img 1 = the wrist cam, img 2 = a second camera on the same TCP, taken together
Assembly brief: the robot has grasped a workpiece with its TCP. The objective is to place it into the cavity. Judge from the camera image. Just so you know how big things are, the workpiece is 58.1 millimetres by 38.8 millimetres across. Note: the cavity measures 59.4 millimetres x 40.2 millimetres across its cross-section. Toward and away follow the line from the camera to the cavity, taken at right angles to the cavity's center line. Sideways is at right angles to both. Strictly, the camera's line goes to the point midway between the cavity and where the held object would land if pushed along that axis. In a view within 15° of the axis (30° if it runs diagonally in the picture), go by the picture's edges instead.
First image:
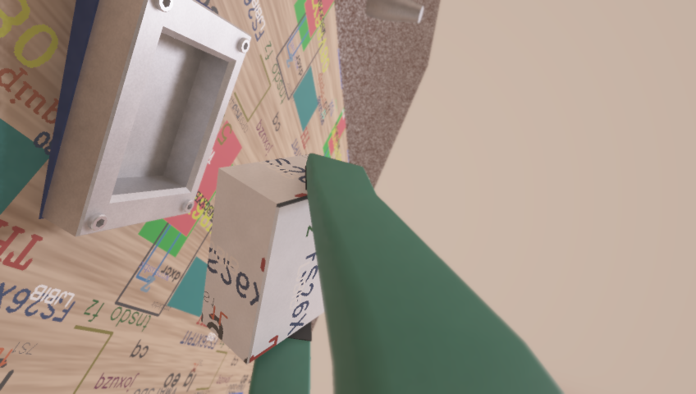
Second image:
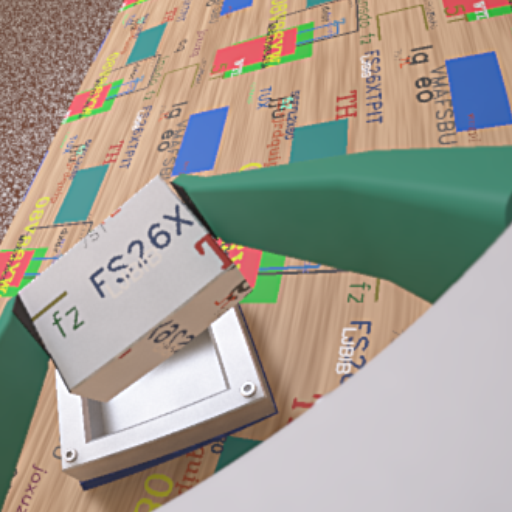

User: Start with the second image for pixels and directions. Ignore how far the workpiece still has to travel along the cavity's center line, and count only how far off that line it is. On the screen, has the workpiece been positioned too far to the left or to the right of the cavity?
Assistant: It has been positioned too far to the right.

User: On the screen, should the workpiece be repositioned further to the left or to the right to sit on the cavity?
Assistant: It should be repositioned further to the left.

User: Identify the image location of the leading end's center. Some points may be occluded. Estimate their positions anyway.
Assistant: (148, 304)

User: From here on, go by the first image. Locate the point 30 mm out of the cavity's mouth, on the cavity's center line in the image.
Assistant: (243, 155)

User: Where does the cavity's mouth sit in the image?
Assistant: (179, 124)

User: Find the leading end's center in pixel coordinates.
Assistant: (254, 234)

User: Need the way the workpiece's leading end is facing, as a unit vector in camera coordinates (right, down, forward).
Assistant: [-0.78, -0.42, 0.47]

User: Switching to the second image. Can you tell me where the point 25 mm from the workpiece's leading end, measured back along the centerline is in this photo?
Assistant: (116, 281)

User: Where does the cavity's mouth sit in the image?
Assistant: (146, 373)

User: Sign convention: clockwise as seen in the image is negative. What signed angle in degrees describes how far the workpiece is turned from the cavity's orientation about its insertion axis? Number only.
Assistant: 14

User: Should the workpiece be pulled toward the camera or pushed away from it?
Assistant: pushed

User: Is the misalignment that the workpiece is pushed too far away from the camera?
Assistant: No

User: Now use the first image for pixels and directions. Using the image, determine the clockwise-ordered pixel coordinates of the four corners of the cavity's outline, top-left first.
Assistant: (165, 34), (232, 63), (189, 189), (115, 197)

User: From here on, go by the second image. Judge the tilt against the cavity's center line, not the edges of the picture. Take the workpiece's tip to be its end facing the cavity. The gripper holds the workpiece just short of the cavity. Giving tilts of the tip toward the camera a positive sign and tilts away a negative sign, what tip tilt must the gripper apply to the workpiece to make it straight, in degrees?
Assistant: +15°

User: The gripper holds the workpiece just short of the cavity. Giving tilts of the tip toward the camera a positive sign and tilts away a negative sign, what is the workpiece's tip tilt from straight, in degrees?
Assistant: -15°

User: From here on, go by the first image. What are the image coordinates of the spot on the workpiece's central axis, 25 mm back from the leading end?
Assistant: (305, 269)

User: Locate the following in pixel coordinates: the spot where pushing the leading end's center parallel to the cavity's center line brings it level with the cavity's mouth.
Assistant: (148, 177)

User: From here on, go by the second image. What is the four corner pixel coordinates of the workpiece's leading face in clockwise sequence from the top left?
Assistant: (59, 313), (184, 211), (250, 290), (108, 400)

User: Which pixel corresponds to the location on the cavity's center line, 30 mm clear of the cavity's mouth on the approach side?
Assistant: (112, 339)

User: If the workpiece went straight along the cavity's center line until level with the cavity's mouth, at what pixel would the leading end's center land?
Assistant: (200, 367)
